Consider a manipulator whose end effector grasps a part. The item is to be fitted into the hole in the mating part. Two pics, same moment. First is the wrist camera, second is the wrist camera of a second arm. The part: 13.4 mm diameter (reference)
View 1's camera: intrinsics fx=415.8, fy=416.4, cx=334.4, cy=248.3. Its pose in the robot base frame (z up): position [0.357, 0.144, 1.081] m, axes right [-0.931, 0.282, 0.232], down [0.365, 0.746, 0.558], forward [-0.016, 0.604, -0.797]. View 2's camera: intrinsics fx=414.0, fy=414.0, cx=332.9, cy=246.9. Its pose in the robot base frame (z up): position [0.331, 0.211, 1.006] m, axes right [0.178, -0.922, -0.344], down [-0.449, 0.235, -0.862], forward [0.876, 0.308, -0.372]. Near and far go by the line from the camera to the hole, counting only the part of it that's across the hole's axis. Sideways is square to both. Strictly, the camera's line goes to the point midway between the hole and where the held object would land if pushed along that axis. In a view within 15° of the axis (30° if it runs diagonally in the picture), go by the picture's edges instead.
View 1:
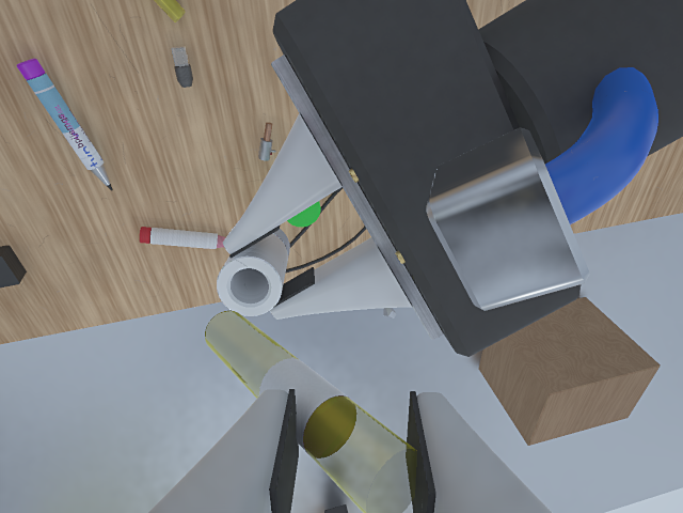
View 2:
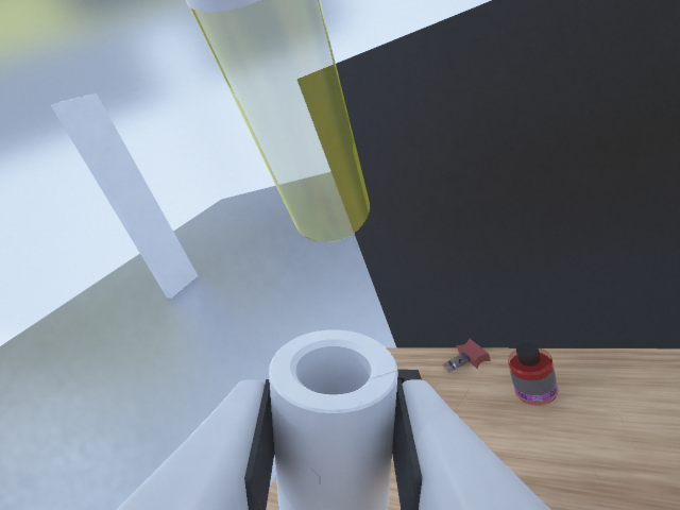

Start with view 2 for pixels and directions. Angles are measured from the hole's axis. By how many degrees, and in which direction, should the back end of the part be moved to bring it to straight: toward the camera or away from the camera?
32°, away from the camera
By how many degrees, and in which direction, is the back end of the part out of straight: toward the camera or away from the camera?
32°, toward the camera
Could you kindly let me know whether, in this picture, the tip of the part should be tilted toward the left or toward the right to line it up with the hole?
The tip should be tilted toward the left.
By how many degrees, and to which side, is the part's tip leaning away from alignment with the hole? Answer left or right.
13 degrees, right
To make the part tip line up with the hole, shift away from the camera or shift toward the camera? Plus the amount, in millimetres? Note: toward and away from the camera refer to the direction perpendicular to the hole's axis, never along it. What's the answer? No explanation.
4 mm toward
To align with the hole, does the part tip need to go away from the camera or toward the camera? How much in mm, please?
4 mm toward
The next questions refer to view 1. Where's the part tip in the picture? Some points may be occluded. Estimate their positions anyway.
(224, 330)
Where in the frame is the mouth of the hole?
(249, 287)
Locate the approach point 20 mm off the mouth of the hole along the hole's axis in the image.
(239, 311)
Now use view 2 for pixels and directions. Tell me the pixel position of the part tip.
(332, 214)
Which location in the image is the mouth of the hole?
(333, 364)
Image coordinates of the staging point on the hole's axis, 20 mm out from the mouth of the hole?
(333, 269)
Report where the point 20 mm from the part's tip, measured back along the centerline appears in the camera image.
(298, 120)
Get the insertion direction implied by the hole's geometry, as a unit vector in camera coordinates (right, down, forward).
[0.00, 0.93, 0.37]
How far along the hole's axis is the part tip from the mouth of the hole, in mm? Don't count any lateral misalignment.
29 mm
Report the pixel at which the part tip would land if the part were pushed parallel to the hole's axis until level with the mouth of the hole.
(332, 352)
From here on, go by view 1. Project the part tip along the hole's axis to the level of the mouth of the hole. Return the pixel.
(240, 292)
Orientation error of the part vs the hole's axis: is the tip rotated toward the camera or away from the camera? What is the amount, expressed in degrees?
19° away
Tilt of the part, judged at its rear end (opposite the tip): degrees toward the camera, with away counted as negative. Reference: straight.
19°
